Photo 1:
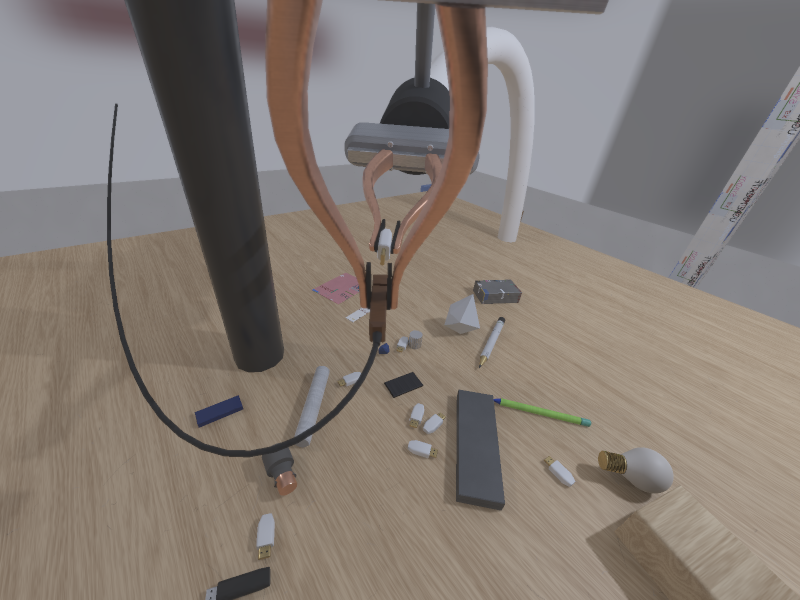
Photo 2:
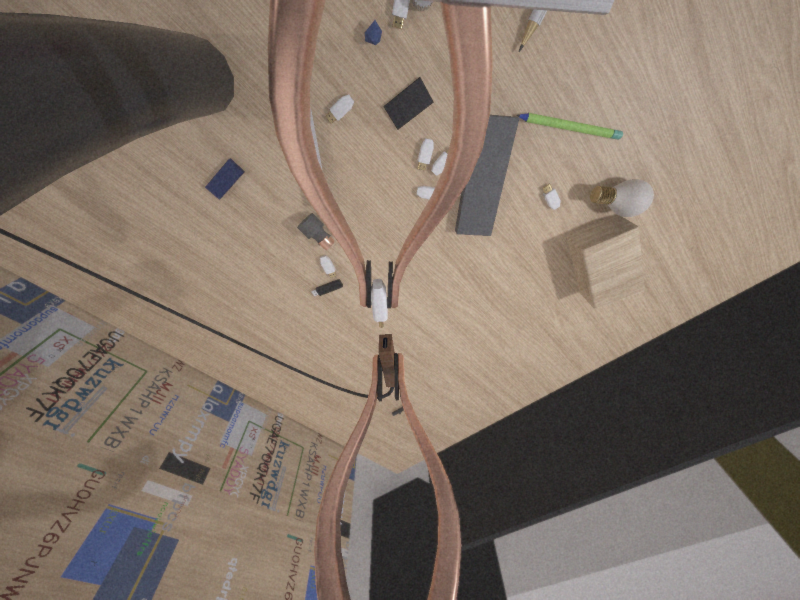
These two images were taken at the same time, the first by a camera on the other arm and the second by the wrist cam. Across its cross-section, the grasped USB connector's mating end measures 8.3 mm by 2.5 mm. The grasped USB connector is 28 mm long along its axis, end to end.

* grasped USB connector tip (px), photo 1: (382, 260)
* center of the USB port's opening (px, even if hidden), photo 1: (380, 284)
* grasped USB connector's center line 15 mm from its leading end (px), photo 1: (384, 245)
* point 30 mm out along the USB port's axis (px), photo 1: (382, 254)
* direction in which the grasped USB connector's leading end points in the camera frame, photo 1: [-0.07, 0.70, -0.71]
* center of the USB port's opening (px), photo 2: (385, 342)
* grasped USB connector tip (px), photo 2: (381, 322)
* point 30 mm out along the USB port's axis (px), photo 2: (378, 305)
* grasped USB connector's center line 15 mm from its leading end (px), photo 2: (379, 303)
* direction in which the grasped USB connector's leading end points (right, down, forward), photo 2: [0.02, 0.70, 0.71]
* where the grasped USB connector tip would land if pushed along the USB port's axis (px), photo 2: (385, 345)
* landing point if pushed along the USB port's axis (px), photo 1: (381, 280)
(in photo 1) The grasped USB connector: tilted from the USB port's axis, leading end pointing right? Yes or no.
no
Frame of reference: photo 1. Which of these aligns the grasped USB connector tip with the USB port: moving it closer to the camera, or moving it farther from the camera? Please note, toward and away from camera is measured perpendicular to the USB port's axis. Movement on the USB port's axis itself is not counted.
farther
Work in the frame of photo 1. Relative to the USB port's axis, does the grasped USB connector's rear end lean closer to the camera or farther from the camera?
closer
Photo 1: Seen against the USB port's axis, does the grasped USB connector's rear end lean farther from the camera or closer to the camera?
closer
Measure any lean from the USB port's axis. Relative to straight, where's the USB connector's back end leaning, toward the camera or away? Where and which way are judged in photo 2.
It's leaning toward the camera.
